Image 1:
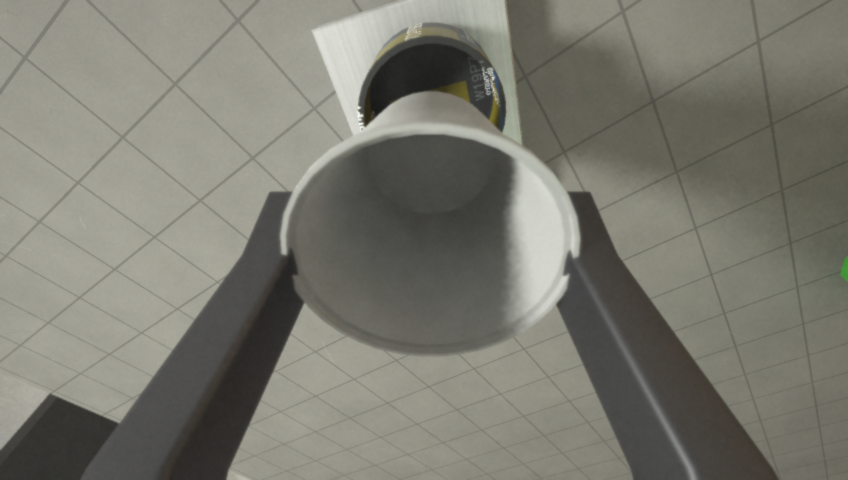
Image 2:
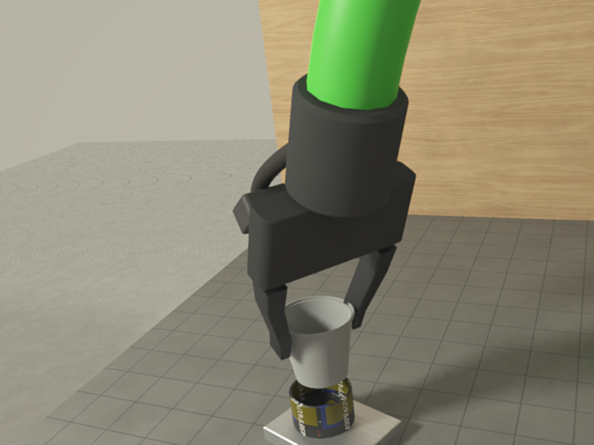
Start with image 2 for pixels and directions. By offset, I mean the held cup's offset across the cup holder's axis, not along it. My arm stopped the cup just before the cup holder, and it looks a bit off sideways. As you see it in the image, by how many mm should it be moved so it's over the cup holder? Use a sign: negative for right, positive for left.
+3 mm

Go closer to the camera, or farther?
Farther.

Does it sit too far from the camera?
No.
